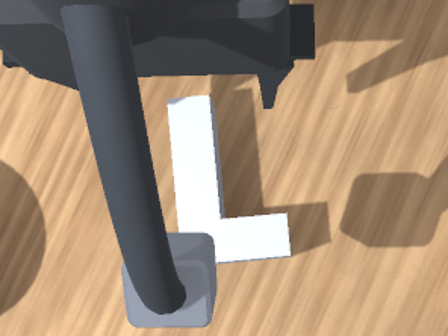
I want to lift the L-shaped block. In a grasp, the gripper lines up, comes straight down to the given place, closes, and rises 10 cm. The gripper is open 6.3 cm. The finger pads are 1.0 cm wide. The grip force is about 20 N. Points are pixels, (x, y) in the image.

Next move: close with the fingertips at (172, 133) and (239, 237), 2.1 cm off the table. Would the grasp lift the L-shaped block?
No.
